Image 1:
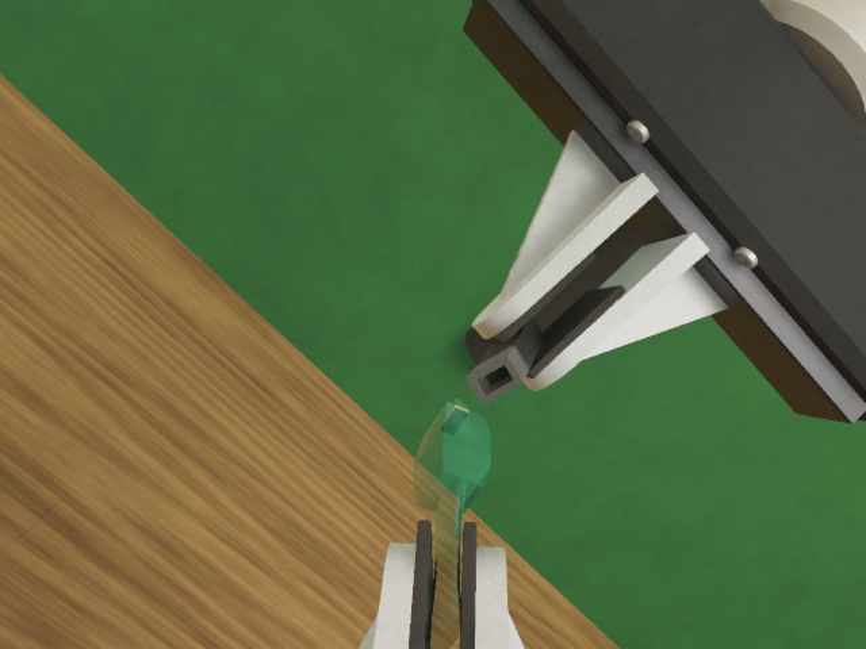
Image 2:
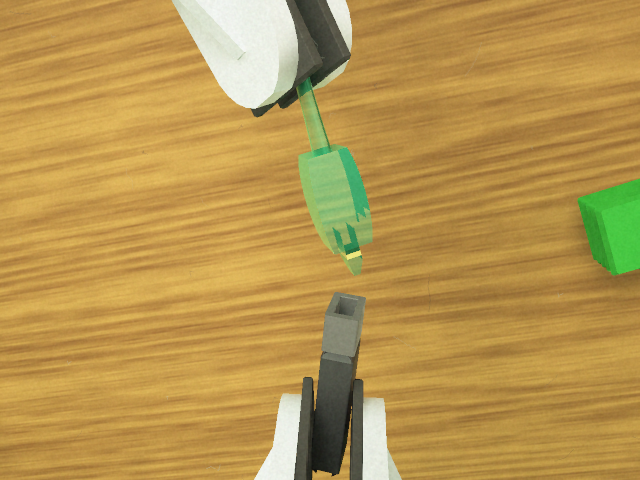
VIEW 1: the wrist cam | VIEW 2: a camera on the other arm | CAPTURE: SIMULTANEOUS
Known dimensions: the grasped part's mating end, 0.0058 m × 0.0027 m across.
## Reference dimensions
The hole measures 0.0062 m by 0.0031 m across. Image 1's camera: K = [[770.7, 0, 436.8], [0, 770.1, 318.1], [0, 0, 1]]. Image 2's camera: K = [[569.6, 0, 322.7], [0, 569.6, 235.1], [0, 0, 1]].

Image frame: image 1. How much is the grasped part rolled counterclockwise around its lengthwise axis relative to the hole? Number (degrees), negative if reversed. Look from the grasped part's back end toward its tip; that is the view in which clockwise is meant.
26
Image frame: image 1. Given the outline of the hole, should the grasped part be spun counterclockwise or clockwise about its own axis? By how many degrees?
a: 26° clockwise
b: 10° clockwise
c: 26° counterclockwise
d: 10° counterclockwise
a
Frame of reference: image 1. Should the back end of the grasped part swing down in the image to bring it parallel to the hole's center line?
No
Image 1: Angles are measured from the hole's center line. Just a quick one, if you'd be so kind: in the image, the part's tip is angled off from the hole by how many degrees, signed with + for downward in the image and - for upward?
-18°
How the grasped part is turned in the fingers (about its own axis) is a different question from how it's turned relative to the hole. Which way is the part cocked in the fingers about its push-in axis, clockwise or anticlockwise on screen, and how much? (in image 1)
clockwise, 27°
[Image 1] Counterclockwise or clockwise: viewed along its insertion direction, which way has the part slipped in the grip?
It has slipped clockwise in the grip.
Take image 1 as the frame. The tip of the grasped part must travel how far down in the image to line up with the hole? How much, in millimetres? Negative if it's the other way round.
-4.3
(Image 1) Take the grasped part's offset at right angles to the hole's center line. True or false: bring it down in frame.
False
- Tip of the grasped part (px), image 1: [455, 405]
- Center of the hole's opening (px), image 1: [494, 380]
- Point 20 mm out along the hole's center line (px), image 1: [471, 417]
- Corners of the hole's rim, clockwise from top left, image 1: [475, 381], [504, 365], [513, 380], [484, 395]
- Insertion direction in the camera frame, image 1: [0.25, -0.22, 0.94]
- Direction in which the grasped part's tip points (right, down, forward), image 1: [0.05, -0.51, 0.86]
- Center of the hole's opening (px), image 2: [346, 305]
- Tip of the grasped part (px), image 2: [355, 272]
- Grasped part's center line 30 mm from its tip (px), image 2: [311, 114]
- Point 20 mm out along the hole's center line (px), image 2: [359, 197]
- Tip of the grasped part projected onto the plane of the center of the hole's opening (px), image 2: [353, 286]
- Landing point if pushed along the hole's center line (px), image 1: [458, 400]
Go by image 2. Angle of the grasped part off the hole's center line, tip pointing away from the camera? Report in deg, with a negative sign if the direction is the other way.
-3
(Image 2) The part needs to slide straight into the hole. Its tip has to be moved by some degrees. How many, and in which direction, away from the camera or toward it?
3 degrees, away from the camera.
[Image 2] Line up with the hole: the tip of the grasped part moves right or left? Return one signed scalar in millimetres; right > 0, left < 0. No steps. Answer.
-1.0
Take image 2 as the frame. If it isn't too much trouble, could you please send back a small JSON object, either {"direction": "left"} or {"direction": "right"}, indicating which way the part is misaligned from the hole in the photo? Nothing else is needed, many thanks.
{"direction": "right"}
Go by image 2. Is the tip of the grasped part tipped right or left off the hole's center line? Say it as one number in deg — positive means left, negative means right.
-21
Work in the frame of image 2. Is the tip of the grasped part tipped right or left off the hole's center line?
Right
